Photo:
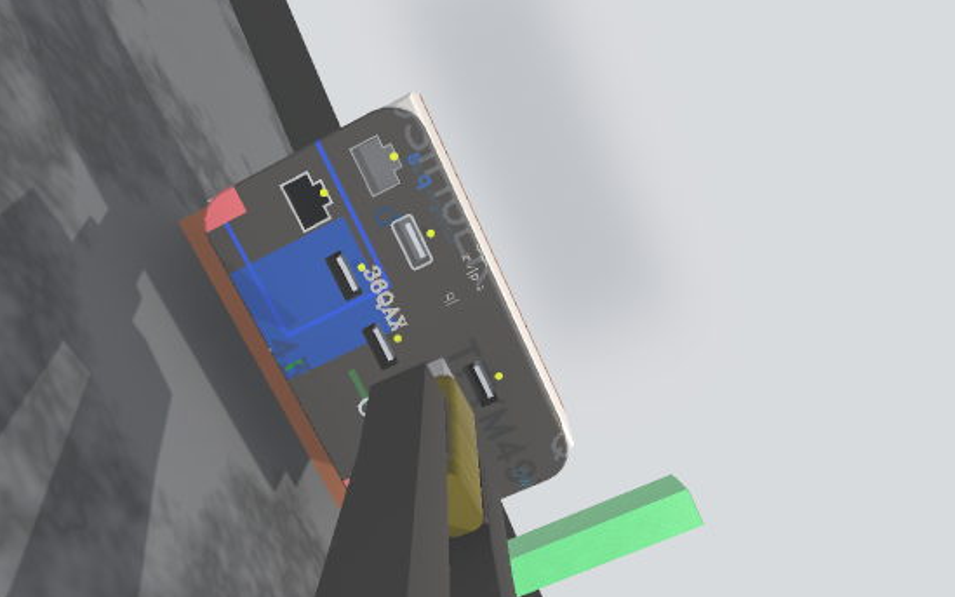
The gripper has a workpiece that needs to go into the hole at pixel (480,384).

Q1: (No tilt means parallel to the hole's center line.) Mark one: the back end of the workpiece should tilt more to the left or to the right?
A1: left
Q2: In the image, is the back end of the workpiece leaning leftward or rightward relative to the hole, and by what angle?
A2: Rightward, 4°
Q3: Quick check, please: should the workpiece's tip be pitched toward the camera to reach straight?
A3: No
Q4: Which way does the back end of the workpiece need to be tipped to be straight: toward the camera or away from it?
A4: The back end needs to be tipped toward the camera.
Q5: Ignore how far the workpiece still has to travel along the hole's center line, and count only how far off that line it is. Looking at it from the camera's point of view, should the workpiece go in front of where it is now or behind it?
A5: behind
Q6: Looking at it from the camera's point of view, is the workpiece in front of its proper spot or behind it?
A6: front
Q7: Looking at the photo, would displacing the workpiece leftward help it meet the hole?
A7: No
